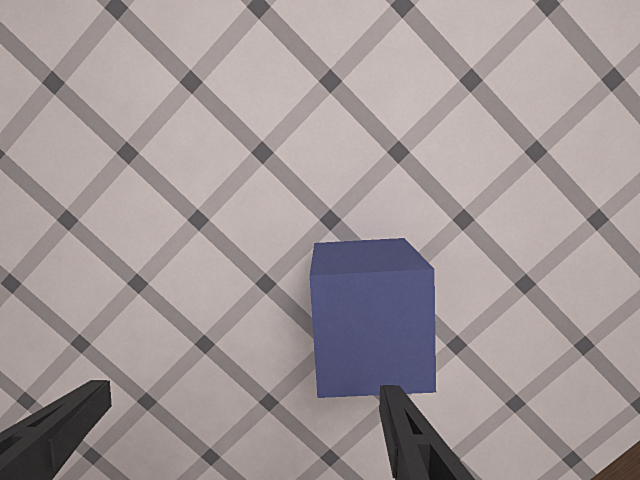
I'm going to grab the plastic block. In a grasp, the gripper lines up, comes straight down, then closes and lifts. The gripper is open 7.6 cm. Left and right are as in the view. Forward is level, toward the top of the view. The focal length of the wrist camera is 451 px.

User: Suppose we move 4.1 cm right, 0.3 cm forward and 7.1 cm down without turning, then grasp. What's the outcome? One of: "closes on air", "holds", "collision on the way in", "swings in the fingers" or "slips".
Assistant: holds
